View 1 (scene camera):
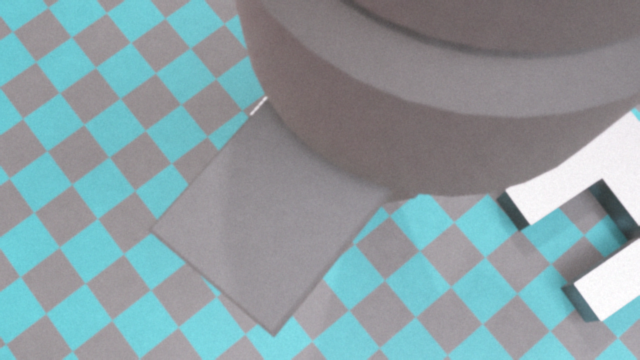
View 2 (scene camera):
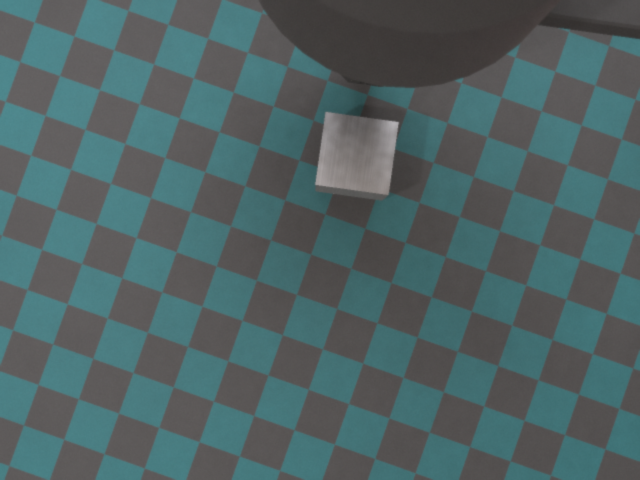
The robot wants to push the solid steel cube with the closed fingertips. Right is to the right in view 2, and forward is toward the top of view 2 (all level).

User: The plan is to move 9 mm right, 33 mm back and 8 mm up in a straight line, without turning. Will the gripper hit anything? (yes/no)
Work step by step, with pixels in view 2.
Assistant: Path of the gripper's tip: (367, 70) to (399, 171)
Height above the table: 10 mm to 18 mm
After 13 mm, a finger hits the solid steel cube at (372, 118).
Answer: yes
